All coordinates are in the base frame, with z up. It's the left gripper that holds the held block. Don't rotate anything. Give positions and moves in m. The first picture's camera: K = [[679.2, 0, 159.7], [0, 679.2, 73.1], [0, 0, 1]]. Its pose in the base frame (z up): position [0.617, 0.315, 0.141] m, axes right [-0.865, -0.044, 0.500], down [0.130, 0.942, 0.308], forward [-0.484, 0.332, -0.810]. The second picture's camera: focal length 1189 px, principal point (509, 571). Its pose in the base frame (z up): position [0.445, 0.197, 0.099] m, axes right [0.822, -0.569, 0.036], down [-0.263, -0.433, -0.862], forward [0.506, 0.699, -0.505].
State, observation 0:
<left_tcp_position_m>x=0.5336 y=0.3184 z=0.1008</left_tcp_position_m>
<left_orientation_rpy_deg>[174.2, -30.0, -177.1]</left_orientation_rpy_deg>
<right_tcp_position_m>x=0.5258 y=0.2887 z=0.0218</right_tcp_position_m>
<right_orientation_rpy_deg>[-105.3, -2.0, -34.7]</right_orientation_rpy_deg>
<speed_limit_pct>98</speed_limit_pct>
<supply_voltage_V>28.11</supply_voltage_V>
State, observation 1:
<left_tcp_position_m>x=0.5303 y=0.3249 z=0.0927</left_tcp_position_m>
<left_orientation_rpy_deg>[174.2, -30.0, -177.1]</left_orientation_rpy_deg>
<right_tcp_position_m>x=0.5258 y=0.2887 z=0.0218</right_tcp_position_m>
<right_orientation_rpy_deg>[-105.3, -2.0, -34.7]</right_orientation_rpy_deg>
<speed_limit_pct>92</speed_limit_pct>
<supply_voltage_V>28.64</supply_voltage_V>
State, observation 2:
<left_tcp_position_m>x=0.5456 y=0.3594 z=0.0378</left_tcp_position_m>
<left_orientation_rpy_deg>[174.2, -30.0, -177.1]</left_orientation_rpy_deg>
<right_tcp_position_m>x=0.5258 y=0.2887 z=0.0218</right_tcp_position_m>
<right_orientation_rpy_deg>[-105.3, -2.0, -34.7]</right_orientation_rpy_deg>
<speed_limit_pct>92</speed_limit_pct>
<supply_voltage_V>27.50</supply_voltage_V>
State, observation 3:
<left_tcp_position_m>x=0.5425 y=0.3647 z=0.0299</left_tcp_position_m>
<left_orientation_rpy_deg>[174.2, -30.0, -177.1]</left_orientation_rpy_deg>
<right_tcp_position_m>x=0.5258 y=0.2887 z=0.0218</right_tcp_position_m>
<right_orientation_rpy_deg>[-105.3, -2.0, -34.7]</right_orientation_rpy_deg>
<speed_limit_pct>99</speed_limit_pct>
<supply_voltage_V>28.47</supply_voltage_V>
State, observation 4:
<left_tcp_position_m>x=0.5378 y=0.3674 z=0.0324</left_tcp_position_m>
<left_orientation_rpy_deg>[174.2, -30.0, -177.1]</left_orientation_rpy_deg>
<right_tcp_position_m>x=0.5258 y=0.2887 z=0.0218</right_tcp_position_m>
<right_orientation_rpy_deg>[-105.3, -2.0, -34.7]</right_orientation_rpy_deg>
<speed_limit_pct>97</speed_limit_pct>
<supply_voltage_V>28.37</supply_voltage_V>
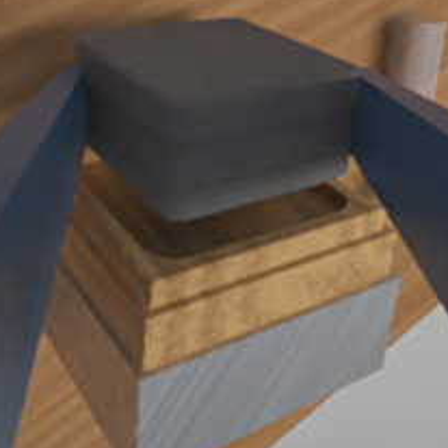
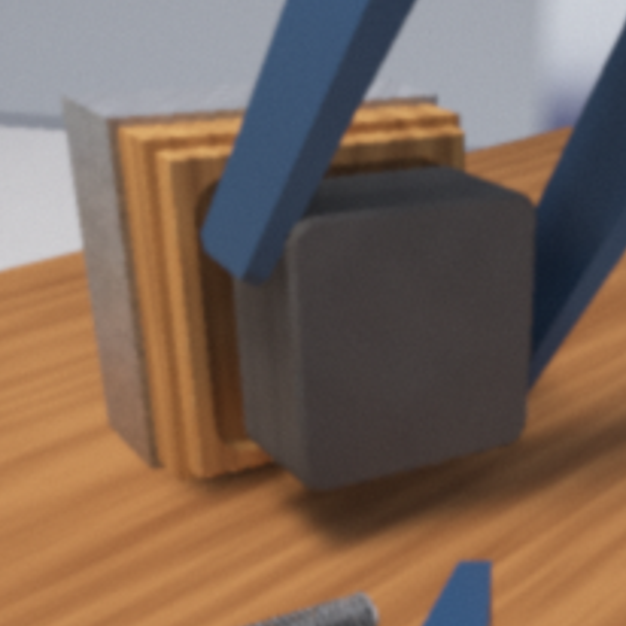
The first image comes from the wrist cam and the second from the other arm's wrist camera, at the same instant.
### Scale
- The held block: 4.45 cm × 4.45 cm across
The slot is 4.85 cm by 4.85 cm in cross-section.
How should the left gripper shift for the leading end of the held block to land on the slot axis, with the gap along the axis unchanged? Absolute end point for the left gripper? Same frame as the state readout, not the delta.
x=0.5373 y=0.3674 z=0.0305
